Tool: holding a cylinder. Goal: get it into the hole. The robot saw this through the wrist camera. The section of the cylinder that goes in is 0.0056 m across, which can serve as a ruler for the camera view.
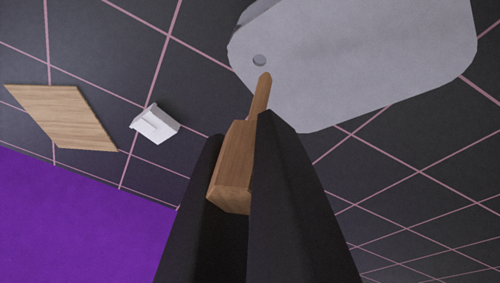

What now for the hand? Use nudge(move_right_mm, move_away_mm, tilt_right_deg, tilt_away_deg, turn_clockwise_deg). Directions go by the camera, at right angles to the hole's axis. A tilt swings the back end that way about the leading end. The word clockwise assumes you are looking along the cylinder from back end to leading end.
nudge(-4.0, -0.9, 2, -4, 0)
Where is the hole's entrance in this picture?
(259, 60)
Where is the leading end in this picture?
(266, 74)
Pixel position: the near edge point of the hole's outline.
(260, 54)
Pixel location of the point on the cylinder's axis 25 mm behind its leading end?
(255, 120)
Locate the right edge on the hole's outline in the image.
(266, 61)
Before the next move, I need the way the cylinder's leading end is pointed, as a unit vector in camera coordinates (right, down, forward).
[0.19, -0.77, 0.61]
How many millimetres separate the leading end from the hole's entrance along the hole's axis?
8 mm
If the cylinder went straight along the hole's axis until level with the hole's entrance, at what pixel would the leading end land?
(268, 64)
